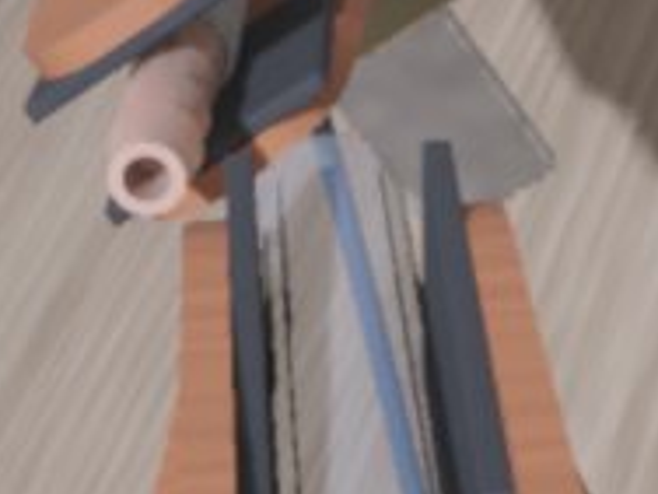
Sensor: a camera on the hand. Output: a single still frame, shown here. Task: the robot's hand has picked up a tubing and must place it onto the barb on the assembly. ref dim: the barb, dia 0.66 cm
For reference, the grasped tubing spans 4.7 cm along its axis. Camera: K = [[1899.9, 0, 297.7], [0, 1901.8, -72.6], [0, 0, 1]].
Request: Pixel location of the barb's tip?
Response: [146, 179]
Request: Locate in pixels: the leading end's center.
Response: [330, 194]
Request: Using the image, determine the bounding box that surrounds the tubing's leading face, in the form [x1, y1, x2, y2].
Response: [257, 131, 403, 255]
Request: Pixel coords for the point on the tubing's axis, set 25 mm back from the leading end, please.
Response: [362, 461]
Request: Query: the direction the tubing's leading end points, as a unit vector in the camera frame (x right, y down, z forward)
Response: [-0.05, -0.43, 0.90]
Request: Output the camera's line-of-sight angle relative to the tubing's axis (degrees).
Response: 33.4°
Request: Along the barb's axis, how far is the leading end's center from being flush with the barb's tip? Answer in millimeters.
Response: 3.3 mm
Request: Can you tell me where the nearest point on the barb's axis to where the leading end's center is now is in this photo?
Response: [140, 200]
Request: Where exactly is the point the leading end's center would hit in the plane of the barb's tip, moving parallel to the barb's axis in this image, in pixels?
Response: [331, 173]
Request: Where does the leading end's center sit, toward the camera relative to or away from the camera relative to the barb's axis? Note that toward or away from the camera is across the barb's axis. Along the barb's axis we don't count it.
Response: toward
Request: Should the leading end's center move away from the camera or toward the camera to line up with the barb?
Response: away
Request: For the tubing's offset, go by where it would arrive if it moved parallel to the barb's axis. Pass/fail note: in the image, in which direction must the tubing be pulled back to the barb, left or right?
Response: Left
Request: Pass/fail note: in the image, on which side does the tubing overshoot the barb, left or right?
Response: Right
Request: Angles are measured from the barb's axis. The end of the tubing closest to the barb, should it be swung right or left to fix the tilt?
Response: It should be swung right.
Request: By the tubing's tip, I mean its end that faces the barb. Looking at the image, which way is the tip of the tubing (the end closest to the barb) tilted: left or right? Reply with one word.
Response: left
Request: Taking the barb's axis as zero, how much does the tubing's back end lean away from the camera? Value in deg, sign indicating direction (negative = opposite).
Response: +8.1
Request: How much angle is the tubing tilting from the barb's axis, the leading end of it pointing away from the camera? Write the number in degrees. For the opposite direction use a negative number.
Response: -8.1
